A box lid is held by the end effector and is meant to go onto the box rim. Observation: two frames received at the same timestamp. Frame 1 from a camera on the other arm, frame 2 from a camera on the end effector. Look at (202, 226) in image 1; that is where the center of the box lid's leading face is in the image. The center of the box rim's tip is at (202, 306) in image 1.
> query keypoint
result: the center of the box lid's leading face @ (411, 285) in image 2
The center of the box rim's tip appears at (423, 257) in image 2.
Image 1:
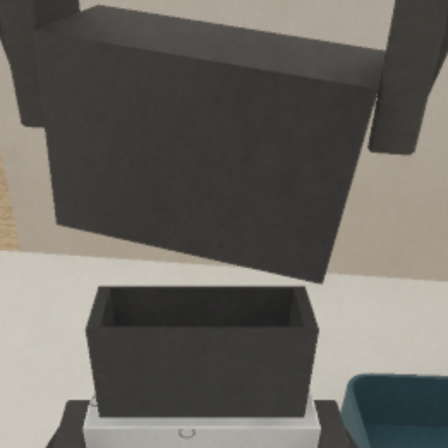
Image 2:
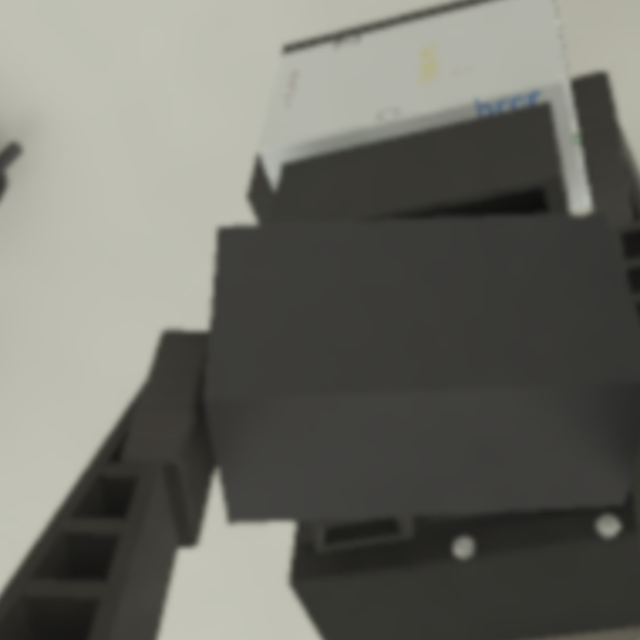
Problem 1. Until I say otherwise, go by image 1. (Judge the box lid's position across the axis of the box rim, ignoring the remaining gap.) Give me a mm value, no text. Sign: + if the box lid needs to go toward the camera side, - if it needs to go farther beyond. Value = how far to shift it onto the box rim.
6.0

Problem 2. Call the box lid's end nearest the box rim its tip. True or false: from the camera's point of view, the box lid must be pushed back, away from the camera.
False

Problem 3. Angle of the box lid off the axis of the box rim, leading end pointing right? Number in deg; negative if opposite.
-4.5

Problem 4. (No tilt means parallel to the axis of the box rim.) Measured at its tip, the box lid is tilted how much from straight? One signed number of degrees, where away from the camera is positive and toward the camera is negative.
+6.1°

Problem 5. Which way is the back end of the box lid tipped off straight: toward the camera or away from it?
The back end is tipped toward the camera.

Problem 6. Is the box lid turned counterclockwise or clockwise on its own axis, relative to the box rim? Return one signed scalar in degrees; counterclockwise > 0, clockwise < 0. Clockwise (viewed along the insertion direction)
-16.2

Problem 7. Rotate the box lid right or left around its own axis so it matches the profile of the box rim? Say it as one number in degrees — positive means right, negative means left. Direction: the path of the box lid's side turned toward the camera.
+16.2
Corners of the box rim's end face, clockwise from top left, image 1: (98, 286), (305, 286), (319, 329), (85, 329)
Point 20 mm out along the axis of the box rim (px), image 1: (202, 209)
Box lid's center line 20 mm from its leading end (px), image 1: (212, 116)
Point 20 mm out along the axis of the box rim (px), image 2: (421, 342)
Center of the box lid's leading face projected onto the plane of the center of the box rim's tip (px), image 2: (414, 226)
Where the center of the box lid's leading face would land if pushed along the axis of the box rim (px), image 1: (202, 292)

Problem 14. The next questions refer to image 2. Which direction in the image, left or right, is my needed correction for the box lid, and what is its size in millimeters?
Right, 1.7 mm

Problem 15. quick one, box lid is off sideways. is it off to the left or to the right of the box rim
to the left
